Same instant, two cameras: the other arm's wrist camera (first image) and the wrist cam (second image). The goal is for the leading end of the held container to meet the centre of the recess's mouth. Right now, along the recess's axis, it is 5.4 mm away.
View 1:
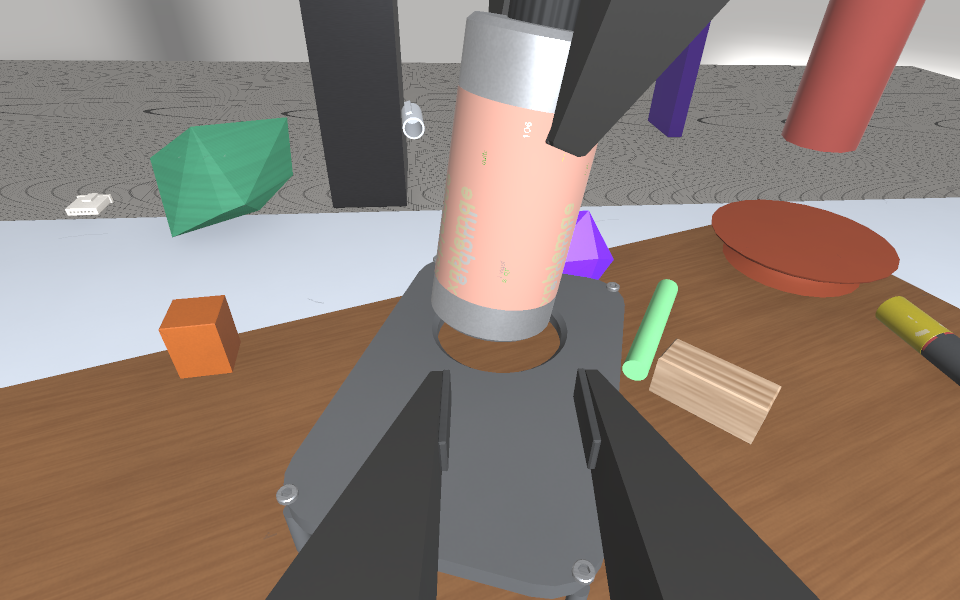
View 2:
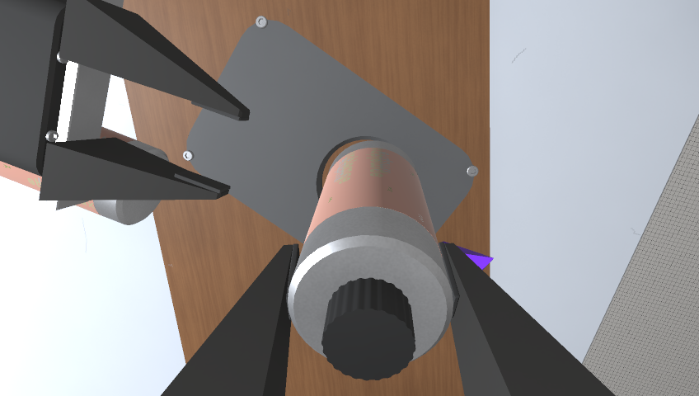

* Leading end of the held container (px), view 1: [490, 310]
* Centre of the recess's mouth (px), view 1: [499, 325]
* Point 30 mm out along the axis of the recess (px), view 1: [503, 258]
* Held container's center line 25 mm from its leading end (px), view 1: [501, 250]
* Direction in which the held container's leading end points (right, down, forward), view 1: [-0.16, 0.84, 0.52]
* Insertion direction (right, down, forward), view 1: [-0.03, 0.80, 0.60]
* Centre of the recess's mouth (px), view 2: [365, 186]
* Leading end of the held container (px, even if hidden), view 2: [372, 183]
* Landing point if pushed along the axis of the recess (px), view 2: [373, 181]
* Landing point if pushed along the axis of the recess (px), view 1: [489, 321]
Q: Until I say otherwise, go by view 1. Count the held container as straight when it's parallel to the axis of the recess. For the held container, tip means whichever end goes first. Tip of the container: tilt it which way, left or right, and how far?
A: 8° to the right
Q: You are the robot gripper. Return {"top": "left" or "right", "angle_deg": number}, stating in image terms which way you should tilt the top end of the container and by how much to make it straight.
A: {"top": "left", "angle_deg": 8}
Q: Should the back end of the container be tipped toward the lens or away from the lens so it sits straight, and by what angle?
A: Toward the lens, 5°
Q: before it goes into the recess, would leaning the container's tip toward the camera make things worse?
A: yes
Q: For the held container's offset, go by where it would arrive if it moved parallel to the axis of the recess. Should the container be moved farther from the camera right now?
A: No
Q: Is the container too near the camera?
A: No
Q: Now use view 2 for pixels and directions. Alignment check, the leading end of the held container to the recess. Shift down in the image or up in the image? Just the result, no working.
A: Down
